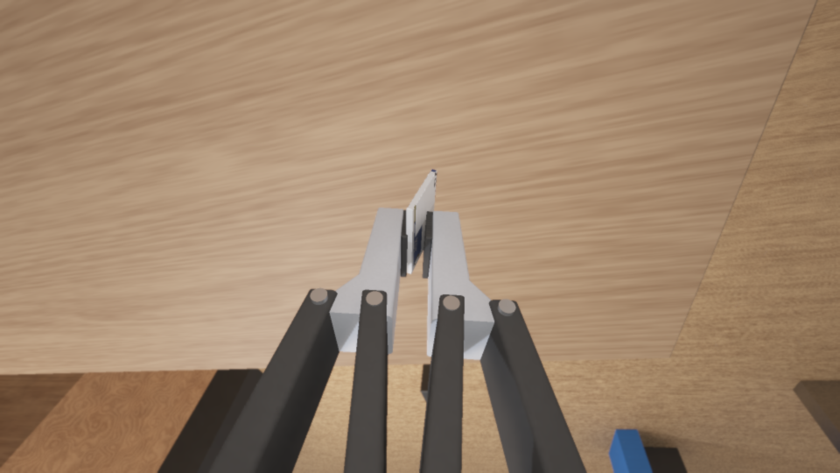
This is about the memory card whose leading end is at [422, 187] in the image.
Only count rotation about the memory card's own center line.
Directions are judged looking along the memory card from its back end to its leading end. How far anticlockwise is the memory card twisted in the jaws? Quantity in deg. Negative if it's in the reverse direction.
19
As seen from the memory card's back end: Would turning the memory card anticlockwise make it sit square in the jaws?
No
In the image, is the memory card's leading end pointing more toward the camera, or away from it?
Toward
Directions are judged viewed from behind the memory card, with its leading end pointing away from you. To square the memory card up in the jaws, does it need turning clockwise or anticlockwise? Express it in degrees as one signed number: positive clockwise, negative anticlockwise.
19
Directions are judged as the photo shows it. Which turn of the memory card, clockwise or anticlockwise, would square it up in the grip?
Anticlockwise
